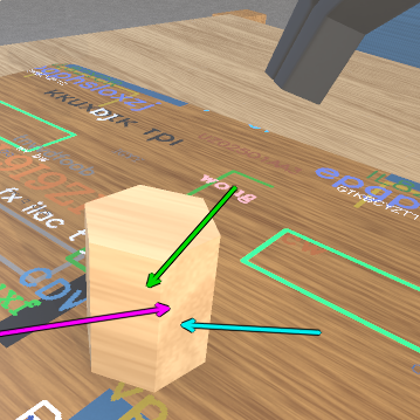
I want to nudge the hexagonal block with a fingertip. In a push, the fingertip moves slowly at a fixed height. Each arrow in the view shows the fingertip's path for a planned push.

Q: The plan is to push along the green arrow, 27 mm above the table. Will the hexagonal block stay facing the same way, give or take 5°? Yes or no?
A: No
